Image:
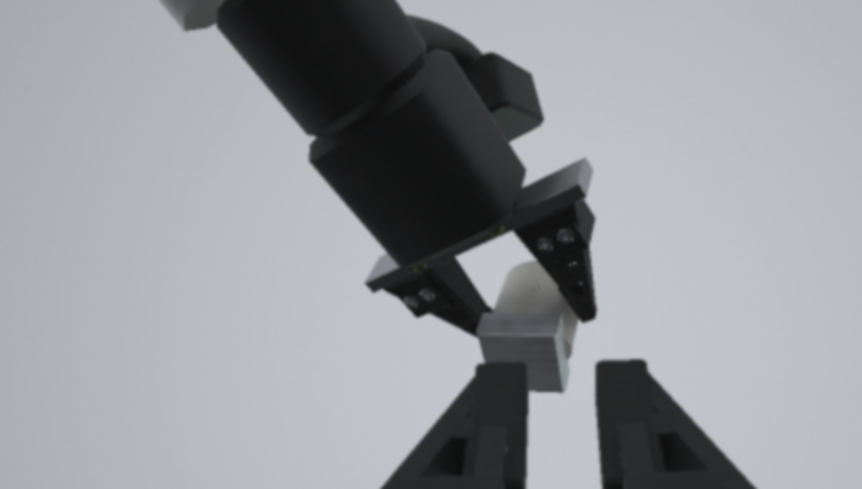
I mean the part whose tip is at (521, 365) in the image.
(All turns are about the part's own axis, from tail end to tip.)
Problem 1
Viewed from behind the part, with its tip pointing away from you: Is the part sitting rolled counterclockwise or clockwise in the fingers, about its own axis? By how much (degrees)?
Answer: 25 degrees counterclockwise
